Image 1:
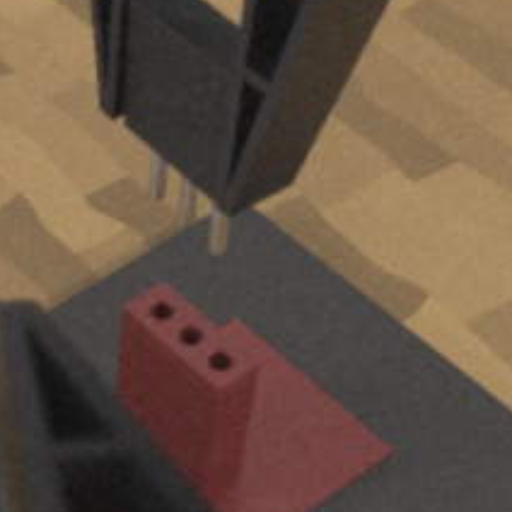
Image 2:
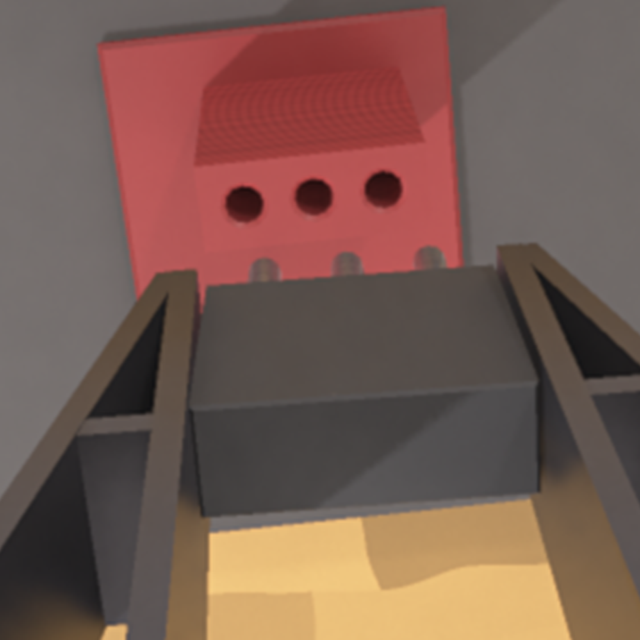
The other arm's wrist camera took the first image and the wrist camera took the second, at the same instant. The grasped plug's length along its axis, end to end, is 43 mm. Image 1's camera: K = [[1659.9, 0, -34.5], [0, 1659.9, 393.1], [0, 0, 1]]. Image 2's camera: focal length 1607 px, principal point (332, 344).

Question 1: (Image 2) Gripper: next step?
Swing the grasped plug's rear end 2 deg further from the camera, pivoting on its tip. Move the grasped plug 2.5 mm to the left and 2.1 mm further from the camera. Then push it straight in.
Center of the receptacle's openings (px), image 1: (190, 334)
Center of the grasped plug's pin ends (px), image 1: (186, 220)
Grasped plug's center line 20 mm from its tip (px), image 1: (194, 136)
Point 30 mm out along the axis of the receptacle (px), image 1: (205, 219)
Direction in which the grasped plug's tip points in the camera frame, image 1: [0.04, 0.61, 0.79]
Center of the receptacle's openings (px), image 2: (314, 198)
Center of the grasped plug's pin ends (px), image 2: (346, 266)
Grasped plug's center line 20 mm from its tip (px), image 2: (355, 340)
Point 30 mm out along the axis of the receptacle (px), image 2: (324, 292)
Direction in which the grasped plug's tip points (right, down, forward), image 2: [-0.03, -0.36, 0.93]
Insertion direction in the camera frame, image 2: [-0.04, -0.39, 0.92]
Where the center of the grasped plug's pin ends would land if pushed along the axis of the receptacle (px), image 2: (333, 178)
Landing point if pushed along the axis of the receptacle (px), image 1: (173, 332)
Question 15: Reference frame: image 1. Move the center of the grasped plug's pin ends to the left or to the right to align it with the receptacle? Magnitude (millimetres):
3.2 mm right
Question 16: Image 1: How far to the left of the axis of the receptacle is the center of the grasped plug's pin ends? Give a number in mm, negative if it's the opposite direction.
3.2
